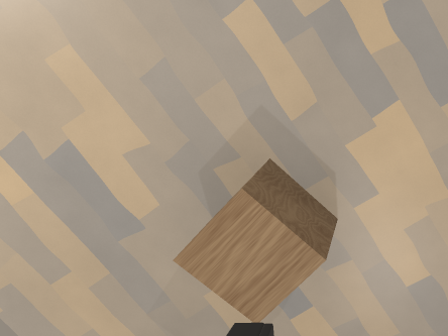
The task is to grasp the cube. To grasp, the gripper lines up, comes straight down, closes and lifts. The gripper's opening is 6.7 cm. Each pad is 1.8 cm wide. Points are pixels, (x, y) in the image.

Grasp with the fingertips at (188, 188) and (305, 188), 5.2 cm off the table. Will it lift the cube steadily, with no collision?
No.
